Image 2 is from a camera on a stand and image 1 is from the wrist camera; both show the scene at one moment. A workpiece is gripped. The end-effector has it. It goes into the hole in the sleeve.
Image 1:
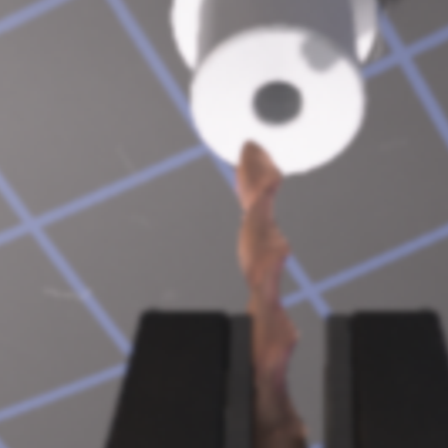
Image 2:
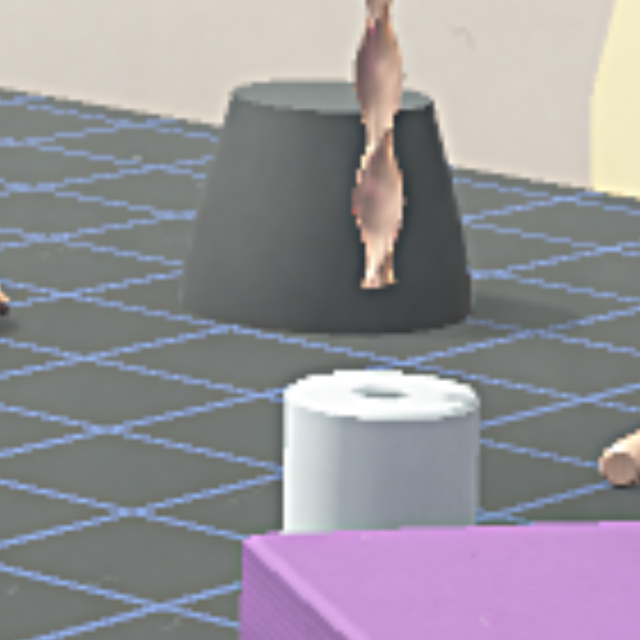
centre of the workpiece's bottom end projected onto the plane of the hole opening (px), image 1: (257, 104)
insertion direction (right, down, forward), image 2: [-0.05, 0.95, 0.31]
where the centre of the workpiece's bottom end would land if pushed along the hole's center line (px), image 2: (374, 386)

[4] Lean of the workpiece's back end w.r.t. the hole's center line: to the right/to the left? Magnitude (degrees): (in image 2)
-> left, 2°

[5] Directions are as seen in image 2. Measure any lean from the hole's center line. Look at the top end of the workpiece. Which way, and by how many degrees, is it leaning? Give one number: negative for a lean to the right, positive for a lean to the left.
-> +2°

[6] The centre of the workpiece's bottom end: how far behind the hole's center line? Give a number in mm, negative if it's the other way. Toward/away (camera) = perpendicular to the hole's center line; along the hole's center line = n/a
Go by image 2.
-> 1

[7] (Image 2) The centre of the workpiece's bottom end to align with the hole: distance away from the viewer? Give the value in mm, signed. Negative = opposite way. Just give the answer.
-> -1
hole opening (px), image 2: (384, 391)
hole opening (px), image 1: (278, 104)
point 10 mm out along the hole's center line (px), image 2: (389, 246)
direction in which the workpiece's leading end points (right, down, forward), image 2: [-0.02, 0.93, 0.36]
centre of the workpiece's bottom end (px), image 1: (258, 154)
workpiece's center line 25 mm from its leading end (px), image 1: (275, 395)
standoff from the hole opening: 7 mm
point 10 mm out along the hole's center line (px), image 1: (281, 175)

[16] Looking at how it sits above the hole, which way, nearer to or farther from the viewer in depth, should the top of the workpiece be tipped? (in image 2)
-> Away from the viewer
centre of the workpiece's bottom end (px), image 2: (378, 282)

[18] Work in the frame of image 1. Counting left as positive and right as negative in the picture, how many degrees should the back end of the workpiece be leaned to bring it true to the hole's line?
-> 2°

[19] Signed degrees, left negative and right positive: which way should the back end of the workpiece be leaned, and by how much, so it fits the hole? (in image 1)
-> -2°
